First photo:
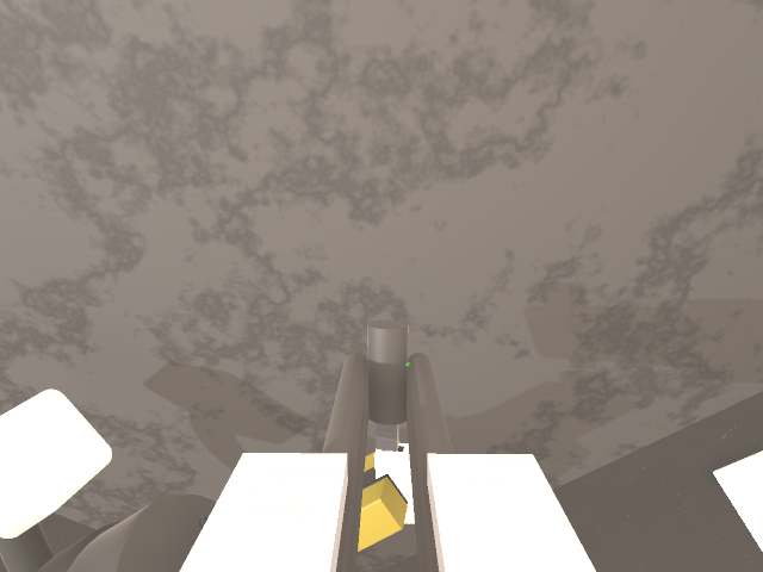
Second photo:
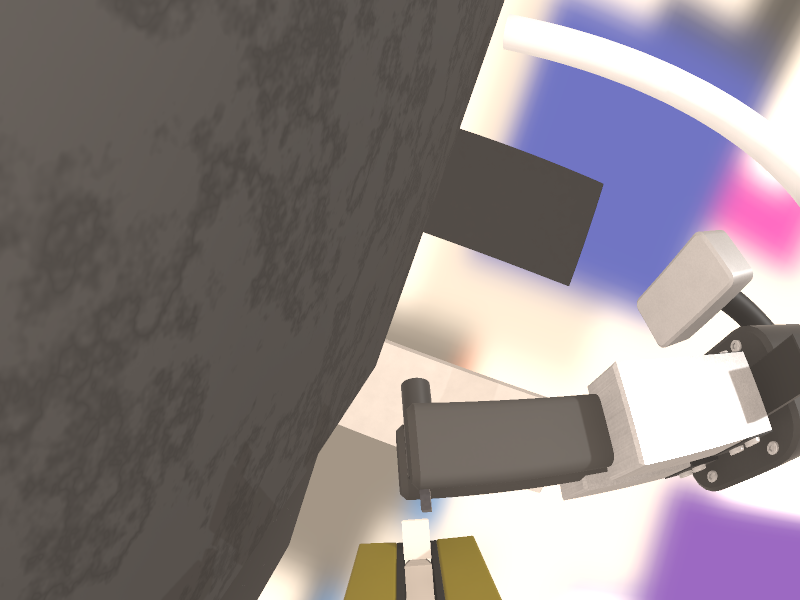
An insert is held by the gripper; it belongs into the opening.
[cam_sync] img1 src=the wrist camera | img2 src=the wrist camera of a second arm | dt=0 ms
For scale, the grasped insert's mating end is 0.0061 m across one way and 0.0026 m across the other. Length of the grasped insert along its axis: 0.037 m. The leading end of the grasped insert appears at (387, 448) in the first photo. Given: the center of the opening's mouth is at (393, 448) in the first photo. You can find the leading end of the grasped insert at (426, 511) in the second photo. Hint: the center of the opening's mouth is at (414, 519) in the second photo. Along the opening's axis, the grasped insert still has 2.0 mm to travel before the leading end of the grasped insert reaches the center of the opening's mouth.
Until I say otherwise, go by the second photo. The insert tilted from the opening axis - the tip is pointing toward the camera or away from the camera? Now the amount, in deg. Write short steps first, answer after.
Tip at (426, 511)
30 mm back along its center line: (417, 407)
If it were straight, that would be at (418, 405)
The difference has a component of 2.3 px away from the camera
At about 0.94 px/mm, that's 2.3 / 0.94 = 2.4 mm
Its tail end leans asin(2.4 / 30) = 5° that way, so its tip points toward the camera
Answer: Toward, 5 degrees
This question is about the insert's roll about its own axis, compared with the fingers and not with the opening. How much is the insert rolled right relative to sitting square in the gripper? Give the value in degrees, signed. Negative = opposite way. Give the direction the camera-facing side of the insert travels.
-15
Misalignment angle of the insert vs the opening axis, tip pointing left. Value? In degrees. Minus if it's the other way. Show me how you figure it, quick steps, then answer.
Tip at (426, 511)
30 mm back along its center line: (417, 407)
If it were straight, that would be at (418, 405)
The difference has a component of 1.2 px left
At about 3.52 px/mm, that's 1.2 / 3.52 = 0.3 mm
Its tail end leans asin(0.3 / 30) = 1° that way, so its tip points right
Answer: -1
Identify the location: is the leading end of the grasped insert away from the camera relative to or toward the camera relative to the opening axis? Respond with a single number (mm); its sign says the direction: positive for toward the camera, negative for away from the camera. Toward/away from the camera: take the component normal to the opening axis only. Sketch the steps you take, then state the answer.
The second photo: tip at (426, 511), opening at (414, 519)
The first photo: tip at (387, 448), opening at (393, 448)
Let g be the gap along the axis, d the offset away from the second photo's camera, and s the offset to the right in the second photo
s ≈ 3.3 mm
In the second photo it looks 2.0 mm out along the axis: 1.0 g - 0.02 d = 2.0
In the first photo it looks -1.6 mm across the axis (right is positive): 0.97 d - 0.23 s = -1.6
Solving: g = 2.0 mm, d = -0.9 mm
Answer: +0.9
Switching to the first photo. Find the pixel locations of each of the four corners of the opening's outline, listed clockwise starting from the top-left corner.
(383, 445), (404, 446), (403, 451), (381, 450)
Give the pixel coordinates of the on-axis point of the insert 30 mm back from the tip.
(387, 349)
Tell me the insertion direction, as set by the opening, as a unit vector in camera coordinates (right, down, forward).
[0.08, 0.98, 0.20]
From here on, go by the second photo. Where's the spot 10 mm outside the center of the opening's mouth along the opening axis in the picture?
(412, 483)
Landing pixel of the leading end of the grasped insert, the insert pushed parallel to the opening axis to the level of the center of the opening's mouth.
(427, 518)
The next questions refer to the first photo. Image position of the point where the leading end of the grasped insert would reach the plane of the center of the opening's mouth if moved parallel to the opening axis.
(388, 454)
